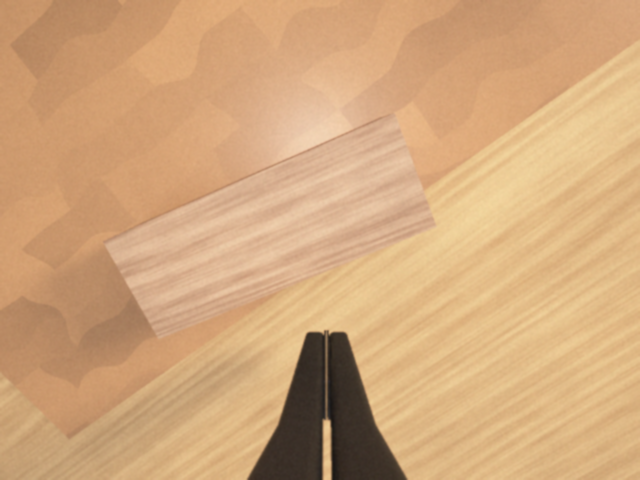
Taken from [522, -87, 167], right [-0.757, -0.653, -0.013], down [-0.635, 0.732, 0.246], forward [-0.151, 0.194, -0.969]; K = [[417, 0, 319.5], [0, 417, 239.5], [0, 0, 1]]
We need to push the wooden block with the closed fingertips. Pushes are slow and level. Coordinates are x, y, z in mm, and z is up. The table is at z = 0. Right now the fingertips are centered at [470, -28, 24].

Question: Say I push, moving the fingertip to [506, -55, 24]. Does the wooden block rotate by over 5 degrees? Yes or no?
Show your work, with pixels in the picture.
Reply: The push goes from [326, 346] to [301, 233].
In the picture, it goes mostly up.
The center of mass is at [274, 223]. Projected to the push's height, it's at [271, 227].
The push's line passes right of the center of mass.
Pushing up, right of the center of mass, turns it counterclockwise.
Answer: Yes

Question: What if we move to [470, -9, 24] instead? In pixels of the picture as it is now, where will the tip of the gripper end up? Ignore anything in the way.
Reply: [293, 380]

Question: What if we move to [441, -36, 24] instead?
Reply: [396, 377]

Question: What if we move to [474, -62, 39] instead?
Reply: [387, 290]

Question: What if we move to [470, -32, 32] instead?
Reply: [333, 350]

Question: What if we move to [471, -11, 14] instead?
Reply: [297, 361]
